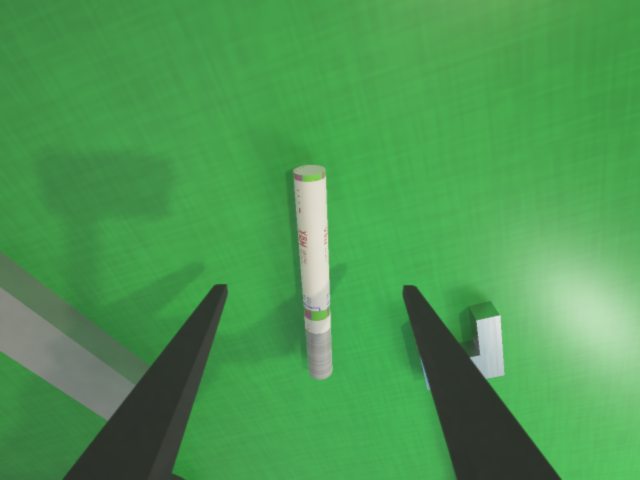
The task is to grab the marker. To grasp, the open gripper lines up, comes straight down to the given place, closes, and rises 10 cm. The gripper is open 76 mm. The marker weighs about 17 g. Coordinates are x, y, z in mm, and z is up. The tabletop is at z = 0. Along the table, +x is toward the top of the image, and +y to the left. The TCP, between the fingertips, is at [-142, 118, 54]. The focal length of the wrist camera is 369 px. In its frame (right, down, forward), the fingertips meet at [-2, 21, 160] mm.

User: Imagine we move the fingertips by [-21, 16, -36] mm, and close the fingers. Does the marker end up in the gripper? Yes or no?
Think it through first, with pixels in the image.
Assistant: Open fingertips: [217, 279] and [356, 280]
Their height above the table: 18 mm
Way in: clear.
Between the pads: nothing. They close 2 mm short of it.
Answer: No
